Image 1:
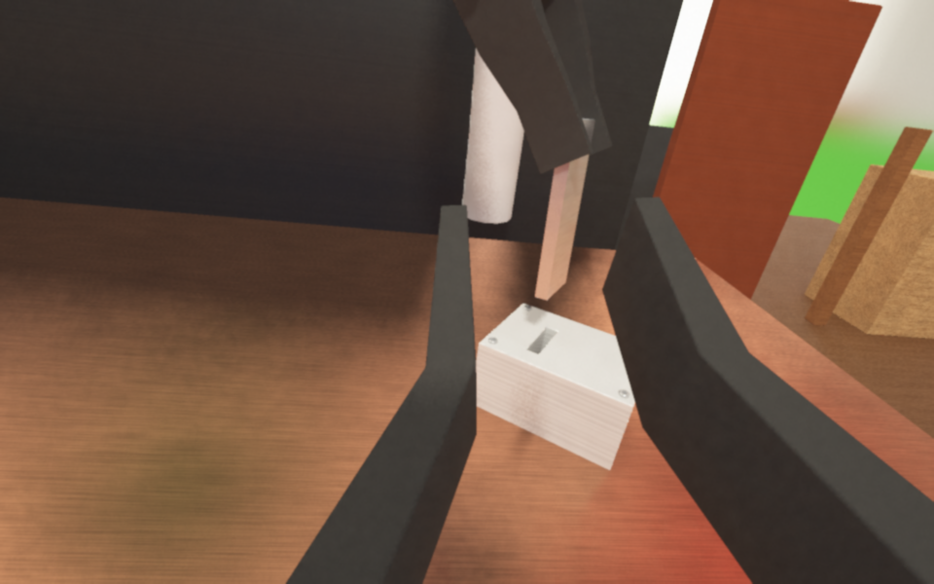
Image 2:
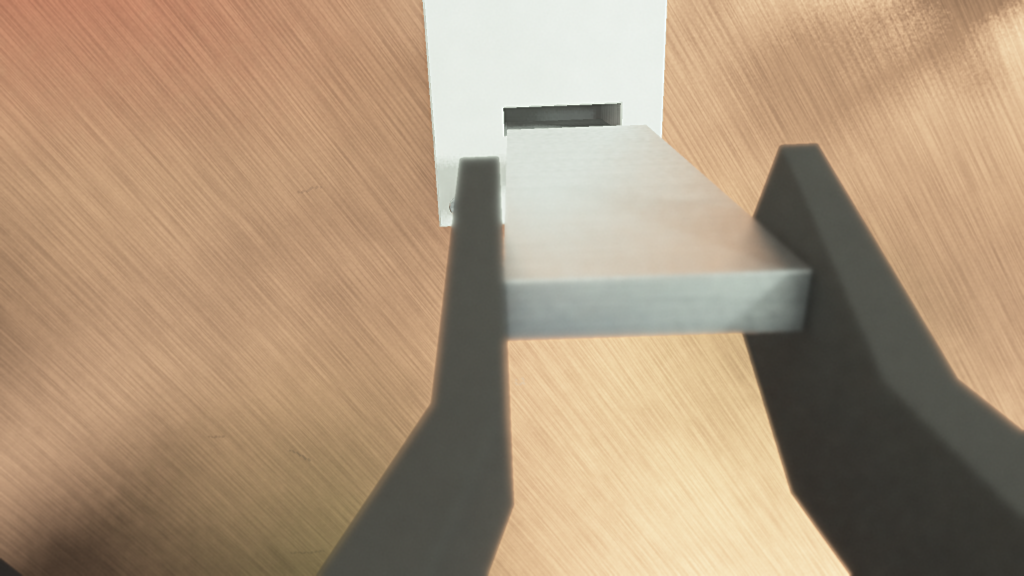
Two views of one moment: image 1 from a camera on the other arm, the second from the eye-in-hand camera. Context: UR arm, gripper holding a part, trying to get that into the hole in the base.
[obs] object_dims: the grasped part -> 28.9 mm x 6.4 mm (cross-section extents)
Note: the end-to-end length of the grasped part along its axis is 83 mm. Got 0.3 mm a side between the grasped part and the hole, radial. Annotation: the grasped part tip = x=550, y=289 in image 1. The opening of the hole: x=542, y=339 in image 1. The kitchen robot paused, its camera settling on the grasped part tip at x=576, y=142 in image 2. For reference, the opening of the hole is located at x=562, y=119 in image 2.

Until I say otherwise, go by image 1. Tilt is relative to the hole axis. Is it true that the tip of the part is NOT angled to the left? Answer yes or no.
yes
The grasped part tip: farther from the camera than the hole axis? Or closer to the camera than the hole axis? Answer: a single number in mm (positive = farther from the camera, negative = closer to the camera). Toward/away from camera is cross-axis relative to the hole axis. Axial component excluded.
+0.3
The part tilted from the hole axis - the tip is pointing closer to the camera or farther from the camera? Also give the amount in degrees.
closer, 2 deg
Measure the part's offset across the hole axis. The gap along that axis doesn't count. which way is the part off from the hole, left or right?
left
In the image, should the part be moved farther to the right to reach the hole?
Yes
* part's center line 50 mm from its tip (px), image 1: x=567, y=193
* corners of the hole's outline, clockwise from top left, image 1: x=546, y=326, x=557, y=330, x=538, y=354, x=526, y=349
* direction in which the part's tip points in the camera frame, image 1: [-0.08, 0.91, 0.41]
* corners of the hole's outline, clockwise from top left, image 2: x=503, y=107, x=621, y=103, x=620, y=131, x=504, y=136
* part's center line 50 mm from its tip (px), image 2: x=608, y=209
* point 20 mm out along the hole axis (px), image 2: x=570, y=129
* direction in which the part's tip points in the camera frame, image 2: [0.00, -0.39, 0.92]
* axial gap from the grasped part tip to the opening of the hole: 30.6 mm
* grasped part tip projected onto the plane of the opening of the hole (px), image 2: x=562, y=126
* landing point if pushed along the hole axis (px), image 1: x=540, y=338
